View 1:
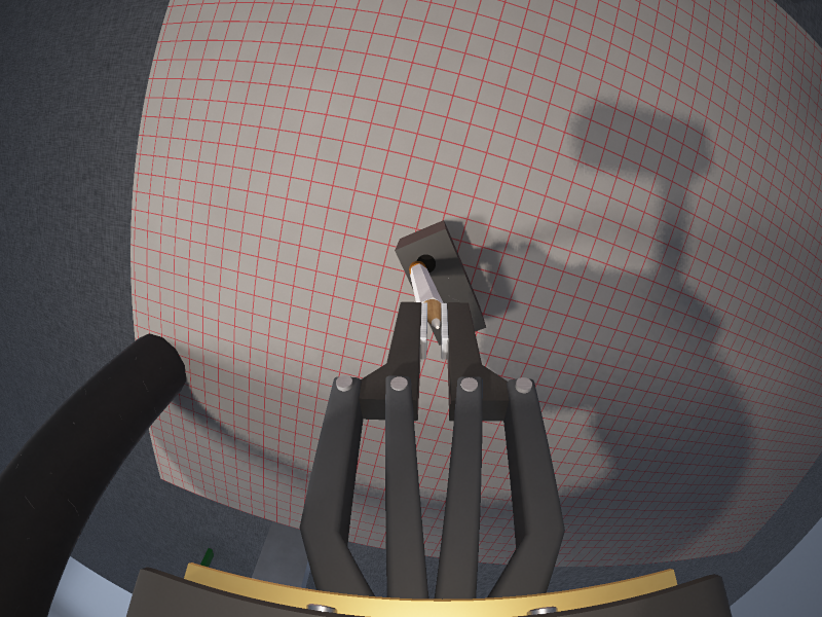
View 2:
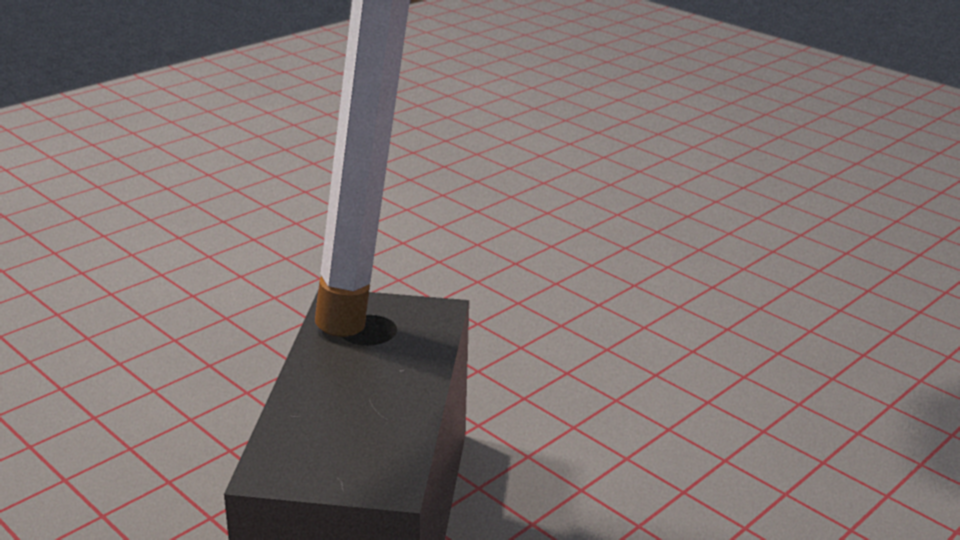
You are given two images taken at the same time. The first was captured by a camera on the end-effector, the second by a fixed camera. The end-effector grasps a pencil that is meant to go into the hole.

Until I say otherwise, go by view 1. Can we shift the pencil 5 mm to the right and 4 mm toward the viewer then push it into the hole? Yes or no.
No. Swing the pencil's tail end 5° to the left and 7° away from the viewer, pivoting on its leading end. Then make that move, and guide it straight in.
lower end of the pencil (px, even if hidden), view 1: [417, 269]
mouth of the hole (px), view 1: [426, 264]
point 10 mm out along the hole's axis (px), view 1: [425, 268]
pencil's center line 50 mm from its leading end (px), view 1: [423, 285]
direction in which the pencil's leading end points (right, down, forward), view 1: [-0.07, -0.29, 0.96]
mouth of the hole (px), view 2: [368, 329]
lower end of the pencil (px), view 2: [339, 326]
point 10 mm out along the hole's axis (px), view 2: [367, 289]
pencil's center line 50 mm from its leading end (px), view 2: [367, 106]
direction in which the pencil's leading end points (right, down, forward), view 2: [-0.16, 0.88, 0.45]
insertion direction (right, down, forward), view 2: [-0.03, 0.87, 0.49]
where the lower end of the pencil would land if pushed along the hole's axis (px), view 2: [339, 329]
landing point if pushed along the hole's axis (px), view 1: [417, 268]

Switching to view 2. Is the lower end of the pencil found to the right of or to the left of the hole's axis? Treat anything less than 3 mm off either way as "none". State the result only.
left

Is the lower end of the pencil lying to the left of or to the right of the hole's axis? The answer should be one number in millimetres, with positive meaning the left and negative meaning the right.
6
